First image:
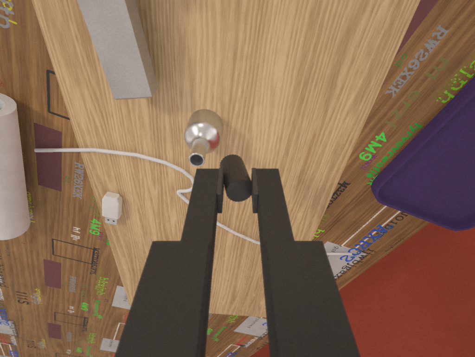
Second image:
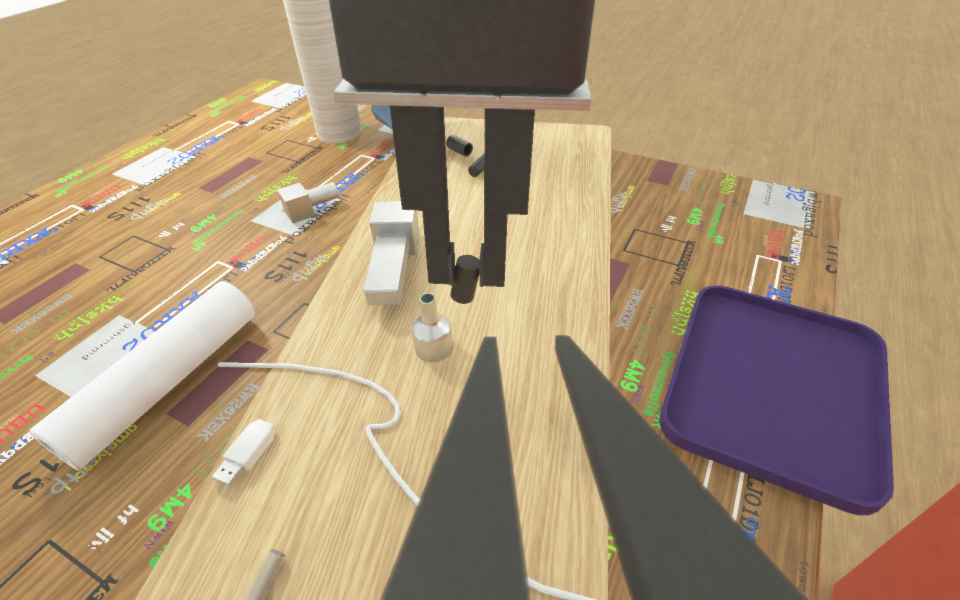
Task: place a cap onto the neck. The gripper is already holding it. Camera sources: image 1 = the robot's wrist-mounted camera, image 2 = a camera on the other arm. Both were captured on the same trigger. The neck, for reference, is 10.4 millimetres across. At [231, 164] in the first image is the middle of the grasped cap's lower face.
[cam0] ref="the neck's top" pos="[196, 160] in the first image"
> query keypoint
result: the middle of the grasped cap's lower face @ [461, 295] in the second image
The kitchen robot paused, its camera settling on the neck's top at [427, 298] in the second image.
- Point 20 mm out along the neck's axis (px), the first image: [191, 179]
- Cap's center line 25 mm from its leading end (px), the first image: [239, 188]
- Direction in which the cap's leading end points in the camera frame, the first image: [-0.18, -0.56, 0.81]
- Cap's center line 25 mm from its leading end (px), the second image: [468, 265]
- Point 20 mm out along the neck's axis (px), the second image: [424, 274]
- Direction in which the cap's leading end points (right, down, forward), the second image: [-0.18, 0.74, 0.65]
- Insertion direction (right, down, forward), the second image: [0.03, 0.72, 0.69]
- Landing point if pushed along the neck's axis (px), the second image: [462, 300]
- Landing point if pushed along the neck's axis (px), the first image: [231, 161]
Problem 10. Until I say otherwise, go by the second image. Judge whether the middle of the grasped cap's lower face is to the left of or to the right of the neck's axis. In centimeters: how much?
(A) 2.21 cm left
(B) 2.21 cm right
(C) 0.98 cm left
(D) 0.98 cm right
B
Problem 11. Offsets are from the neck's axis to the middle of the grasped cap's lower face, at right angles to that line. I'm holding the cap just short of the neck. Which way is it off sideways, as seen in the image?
Right.
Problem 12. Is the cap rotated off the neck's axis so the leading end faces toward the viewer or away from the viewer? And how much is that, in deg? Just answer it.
Toward, 1.2°
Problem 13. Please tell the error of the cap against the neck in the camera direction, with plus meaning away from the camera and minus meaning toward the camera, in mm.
-5.0 mm
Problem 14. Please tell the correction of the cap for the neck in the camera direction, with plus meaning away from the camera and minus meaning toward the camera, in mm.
+5.0 mm
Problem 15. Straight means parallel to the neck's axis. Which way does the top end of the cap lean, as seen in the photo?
Right
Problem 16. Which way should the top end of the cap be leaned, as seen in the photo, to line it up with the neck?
Left
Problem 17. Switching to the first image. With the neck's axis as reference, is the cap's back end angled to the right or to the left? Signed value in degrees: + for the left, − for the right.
-11.1
